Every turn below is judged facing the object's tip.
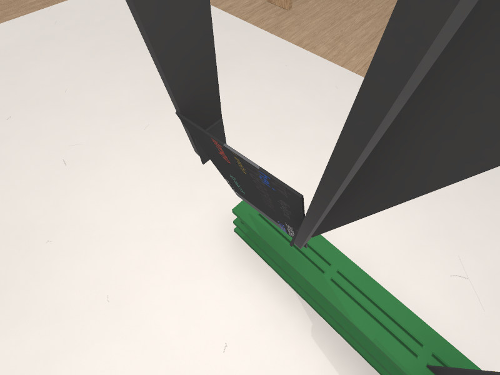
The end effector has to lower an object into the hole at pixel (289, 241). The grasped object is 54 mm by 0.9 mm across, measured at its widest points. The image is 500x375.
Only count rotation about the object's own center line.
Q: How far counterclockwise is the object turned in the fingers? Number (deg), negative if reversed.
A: -5
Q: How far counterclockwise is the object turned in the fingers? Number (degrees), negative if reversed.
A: -5
